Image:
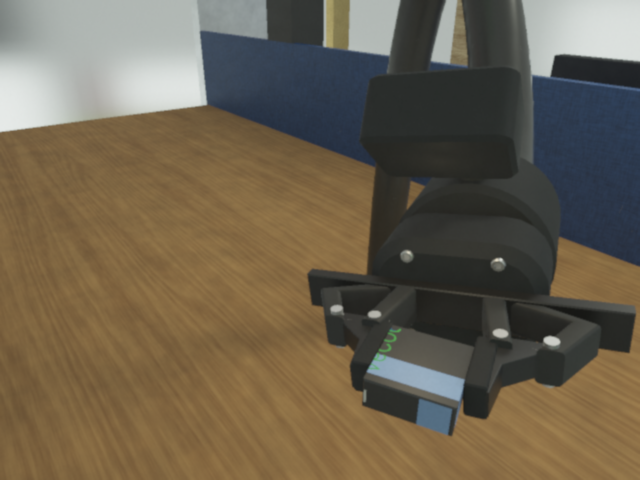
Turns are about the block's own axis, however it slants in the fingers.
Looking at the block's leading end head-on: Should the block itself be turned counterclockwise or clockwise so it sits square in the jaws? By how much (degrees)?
8 deg counterclockwise

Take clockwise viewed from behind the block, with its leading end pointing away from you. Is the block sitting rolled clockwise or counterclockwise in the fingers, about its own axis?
counterclockwise

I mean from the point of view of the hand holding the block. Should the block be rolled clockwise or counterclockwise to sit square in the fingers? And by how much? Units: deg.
8 deg clockwise

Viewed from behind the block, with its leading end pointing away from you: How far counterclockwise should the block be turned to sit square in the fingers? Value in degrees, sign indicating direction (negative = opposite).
-8
